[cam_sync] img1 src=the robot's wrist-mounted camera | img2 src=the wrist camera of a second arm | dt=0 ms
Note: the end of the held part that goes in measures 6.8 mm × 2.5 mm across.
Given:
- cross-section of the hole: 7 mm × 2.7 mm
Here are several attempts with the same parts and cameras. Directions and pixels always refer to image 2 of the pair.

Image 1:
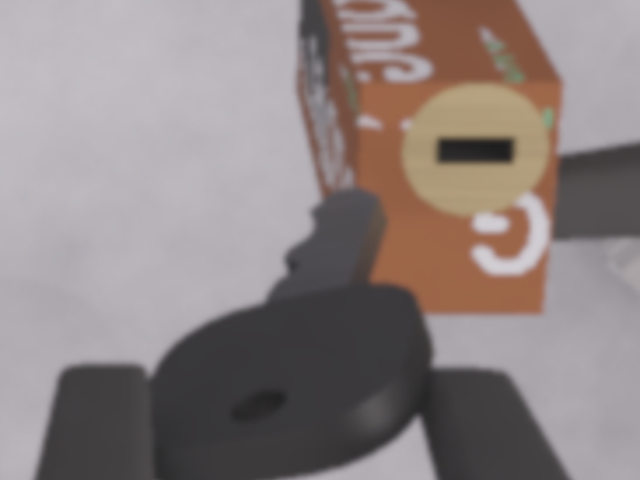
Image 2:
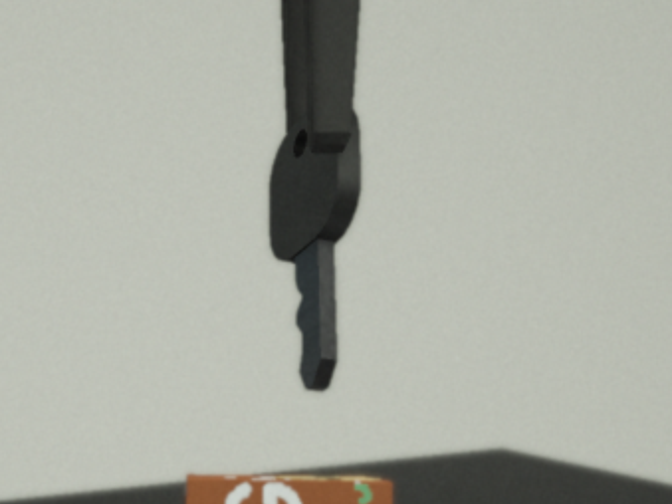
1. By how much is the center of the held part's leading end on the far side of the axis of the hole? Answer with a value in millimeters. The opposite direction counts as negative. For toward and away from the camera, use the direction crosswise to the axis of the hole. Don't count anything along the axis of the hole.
12.3
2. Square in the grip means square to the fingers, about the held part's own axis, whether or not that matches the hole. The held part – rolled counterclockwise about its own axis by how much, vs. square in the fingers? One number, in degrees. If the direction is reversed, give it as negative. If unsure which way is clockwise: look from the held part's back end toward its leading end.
22
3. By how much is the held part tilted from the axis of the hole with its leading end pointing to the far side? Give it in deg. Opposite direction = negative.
-15
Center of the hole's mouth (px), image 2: [326, 478]
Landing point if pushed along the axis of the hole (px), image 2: [316, 475]
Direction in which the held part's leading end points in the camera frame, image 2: [-0.02, 0.95, -0.31]

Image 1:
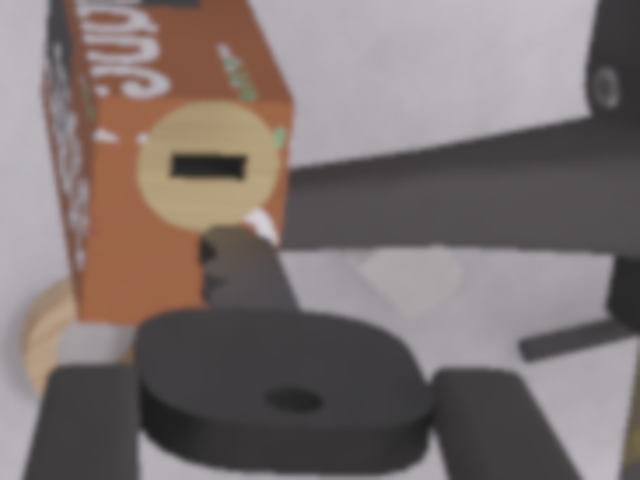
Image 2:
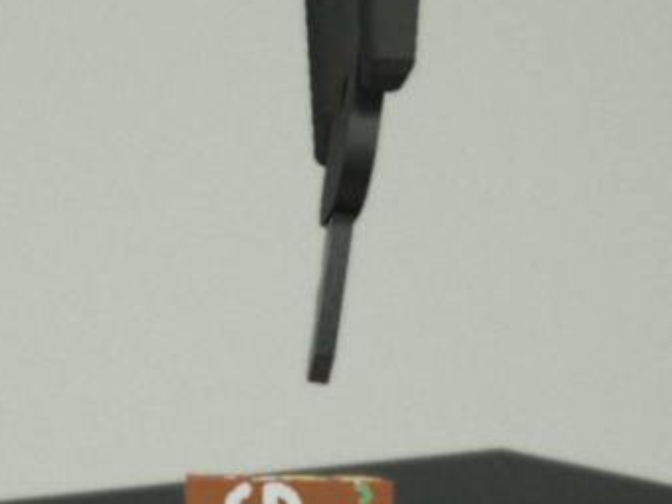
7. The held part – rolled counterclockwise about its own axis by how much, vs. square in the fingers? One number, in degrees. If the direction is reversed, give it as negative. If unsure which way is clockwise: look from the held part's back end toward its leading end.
-3
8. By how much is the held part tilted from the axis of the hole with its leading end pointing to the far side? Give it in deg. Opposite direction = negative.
-4
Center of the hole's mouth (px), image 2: [326, 478]
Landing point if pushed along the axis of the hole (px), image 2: [316, 478]
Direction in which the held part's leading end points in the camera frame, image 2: [-0.15, 0.99, -0.08]
